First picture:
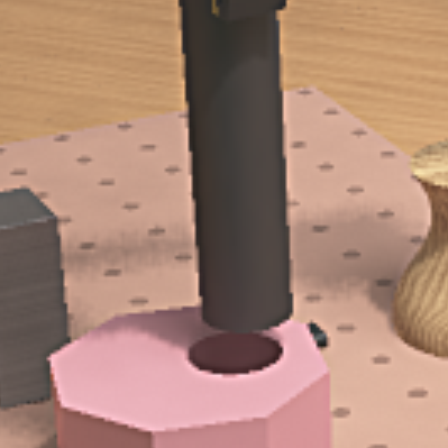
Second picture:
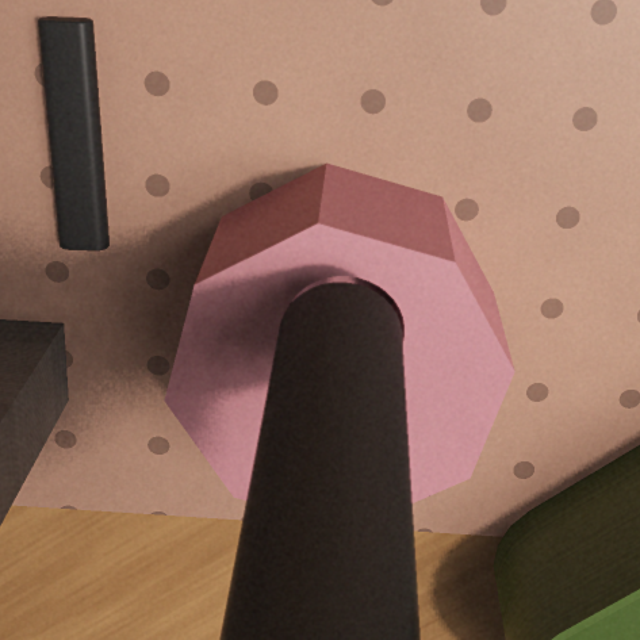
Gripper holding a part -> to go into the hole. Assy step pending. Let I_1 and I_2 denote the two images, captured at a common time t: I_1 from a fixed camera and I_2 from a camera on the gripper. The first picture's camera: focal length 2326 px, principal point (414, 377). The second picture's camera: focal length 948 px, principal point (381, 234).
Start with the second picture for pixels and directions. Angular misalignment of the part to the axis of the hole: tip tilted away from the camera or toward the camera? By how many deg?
0°

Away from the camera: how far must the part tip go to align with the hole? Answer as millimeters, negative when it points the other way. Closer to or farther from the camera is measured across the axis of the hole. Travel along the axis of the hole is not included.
4.7

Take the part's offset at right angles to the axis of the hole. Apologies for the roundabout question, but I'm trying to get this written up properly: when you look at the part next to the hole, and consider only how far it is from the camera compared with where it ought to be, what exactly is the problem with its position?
It's too close to the camera

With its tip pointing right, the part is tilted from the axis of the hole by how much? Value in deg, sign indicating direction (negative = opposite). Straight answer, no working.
0
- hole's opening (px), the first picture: (235, 353)
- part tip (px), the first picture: (247, 312)
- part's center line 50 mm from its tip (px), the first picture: (237, 149)
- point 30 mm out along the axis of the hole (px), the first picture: (229, 257)
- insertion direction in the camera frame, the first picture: [0.02, 0.89, 0.46]
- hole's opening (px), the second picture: (343, 331)
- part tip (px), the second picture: (340, 337)
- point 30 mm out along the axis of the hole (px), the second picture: (339, 404)
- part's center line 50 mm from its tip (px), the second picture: (331, 484)
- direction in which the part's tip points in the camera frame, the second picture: [-0.01, -0.38, 0.92]
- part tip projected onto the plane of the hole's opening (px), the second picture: (342, 312)
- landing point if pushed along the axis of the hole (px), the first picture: (249, 348)
